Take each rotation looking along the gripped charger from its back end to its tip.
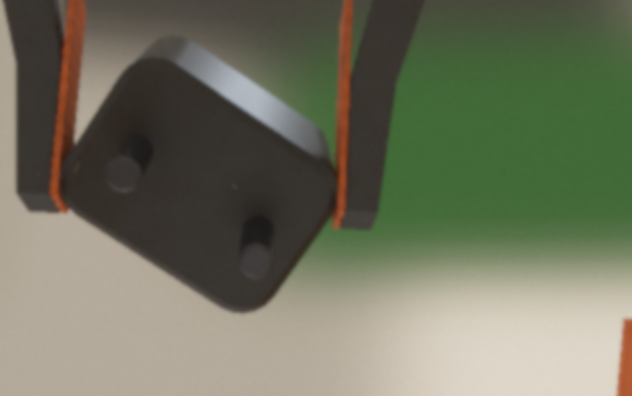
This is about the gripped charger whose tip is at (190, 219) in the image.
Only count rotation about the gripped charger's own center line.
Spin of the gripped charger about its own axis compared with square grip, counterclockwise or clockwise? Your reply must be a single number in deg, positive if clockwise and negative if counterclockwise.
-31
